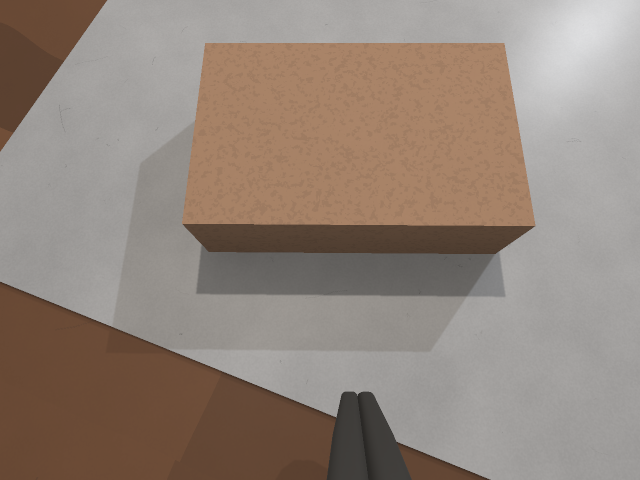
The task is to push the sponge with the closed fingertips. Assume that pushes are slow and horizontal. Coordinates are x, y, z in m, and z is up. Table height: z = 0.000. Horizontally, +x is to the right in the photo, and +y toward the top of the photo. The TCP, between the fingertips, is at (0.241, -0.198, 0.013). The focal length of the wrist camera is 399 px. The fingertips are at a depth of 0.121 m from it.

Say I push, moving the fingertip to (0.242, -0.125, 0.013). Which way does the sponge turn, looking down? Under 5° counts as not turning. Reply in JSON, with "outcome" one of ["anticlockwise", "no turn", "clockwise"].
{"outcome": "no turn"}

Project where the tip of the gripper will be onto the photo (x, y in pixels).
(351, 191)

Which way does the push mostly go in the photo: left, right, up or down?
up
